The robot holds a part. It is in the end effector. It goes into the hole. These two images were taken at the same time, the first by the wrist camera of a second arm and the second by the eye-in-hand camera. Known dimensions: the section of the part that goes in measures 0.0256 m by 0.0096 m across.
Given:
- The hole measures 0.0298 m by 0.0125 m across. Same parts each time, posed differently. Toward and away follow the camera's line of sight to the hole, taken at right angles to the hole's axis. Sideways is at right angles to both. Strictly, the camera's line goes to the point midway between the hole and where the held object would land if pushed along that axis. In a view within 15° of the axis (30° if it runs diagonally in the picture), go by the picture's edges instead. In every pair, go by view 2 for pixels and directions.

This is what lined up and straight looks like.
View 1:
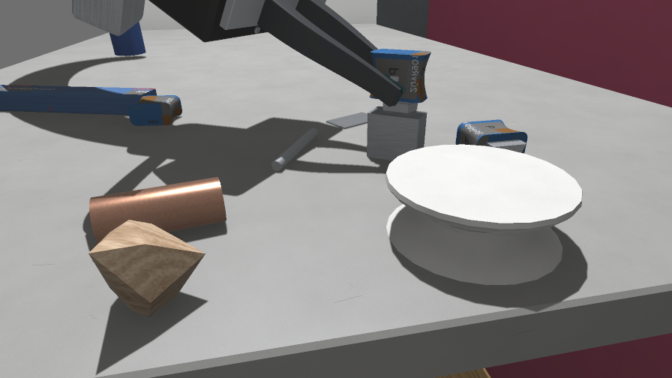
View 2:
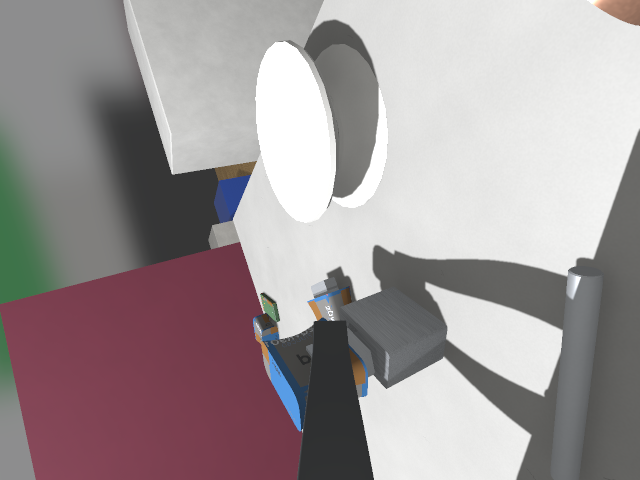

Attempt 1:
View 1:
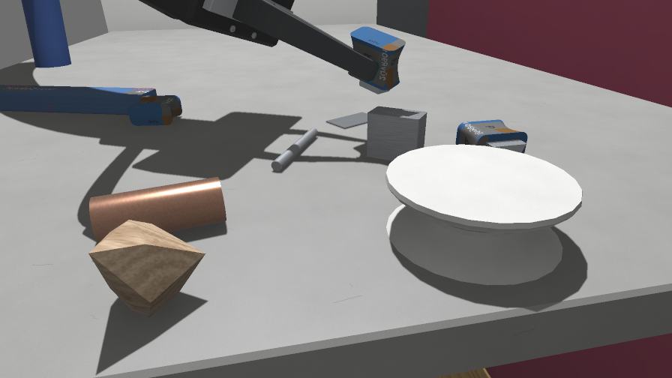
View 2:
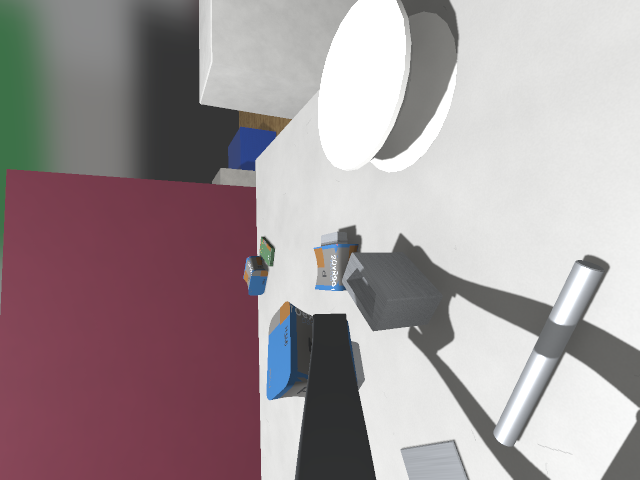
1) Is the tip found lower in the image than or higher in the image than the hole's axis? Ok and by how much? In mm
lower, 34 mm
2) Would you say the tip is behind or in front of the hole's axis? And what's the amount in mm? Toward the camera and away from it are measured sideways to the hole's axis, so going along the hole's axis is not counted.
in front, 3 mm

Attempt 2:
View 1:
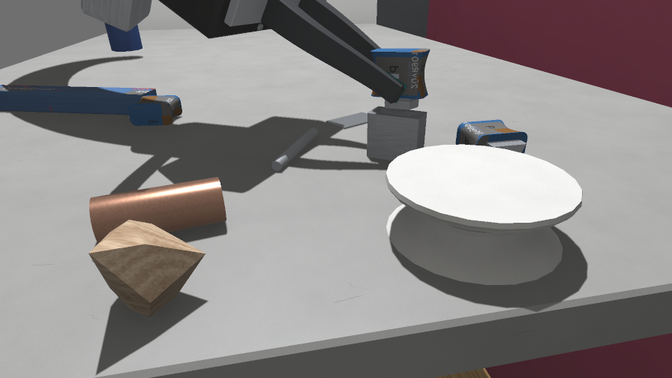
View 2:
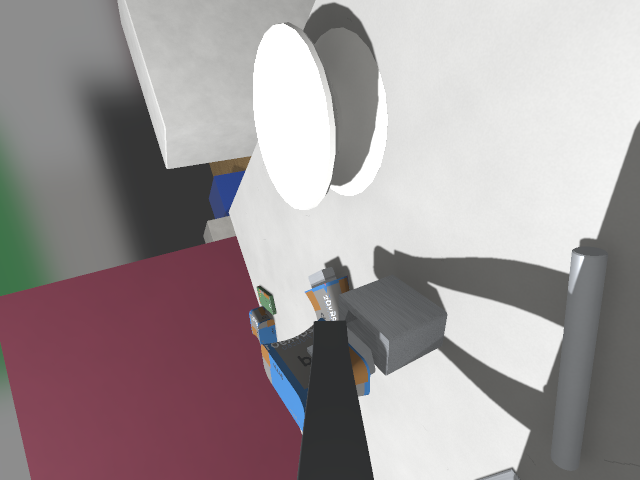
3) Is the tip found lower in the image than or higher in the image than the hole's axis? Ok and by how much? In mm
lower, 5 mm
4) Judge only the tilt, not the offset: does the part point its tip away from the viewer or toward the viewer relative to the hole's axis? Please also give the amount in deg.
away, 1°
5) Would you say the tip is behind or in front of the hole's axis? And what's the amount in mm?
behind, 4 mm
